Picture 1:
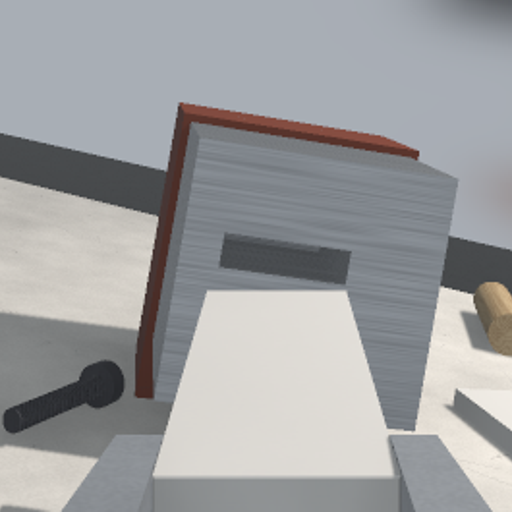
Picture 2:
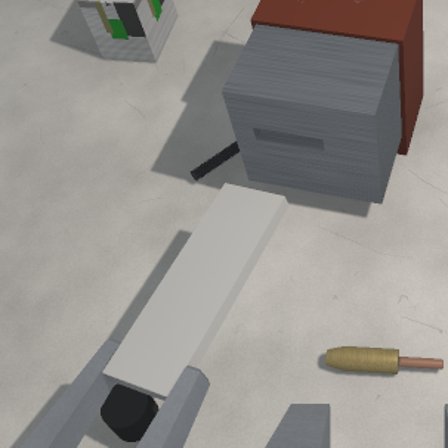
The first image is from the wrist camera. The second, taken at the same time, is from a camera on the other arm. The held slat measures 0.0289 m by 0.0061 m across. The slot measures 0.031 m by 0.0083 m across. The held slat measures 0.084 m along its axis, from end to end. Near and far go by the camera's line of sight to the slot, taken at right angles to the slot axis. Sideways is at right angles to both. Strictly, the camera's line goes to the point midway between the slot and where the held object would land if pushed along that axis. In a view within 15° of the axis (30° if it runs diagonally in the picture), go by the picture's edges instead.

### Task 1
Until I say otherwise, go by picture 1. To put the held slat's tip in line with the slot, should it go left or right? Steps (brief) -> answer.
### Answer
Tip at [276, 305], slot at [285, 259]
Gap along the axis ≈ 26.5 mm
Pushed straight in, it lands at [260, 272]
Its miss has a component of 28.4 px left
Scale that way ≈ 4.24 px/mm
Offset = 28.4 / 4.24 = 6.7 mm
Answer: right
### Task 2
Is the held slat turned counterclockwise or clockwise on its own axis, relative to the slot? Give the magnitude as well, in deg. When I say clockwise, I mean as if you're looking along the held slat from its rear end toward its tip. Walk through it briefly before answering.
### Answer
Across its tip, its midline runs from [207, 305] to [346, 305]
Matched to the slot, that would run from [208, 293] to [345, 317]
So it's rolled about 10° counterclockwise
Answer: 10 deg counterclockwise
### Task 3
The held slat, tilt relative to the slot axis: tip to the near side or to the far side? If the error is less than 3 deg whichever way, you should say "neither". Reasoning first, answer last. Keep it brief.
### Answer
Tip at [276, 305]
50 mm back along its center line: [276, 393]
If it were straight, that would be at [323, 398]
The difference has a component of 27.5 px to the near side
At about 6.27 px/mm, that's 27.5 / 6.27 = 4.4 mm
Its rear end leans asin(4.4 / 50) = 5° that way, so its tip points to the far side
Answer: far side
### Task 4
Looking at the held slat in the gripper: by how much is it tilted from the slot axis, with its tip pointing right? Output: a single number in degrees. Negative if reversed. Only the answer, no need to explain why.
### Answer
7
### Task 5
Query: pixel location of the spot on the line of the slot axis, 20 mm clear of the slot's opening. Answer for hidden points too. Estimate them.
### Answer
[299, 281]
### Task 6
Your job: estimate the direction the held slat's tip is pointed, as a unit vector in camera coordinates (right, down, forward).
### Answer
[0.00, 0.00, 1.00]
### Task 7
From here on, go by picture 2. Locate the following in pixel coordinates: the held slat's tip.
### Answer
[256, 193]
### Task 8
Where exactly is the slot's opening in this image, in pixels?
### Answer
[288, 139]
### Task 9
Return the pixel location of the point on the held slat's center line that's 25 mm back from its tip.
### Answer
[226, 244]
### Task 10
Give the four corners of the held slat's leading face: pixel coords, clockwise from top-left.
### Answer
[225, 182], [285, 195], [289, 205], [230, 191]
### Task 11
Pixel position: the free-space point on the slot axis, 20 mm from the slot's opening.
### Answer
[273, 177]
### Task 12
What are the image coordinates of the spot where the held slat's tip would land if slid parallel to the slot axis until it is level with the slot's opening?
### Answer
[278, 143]
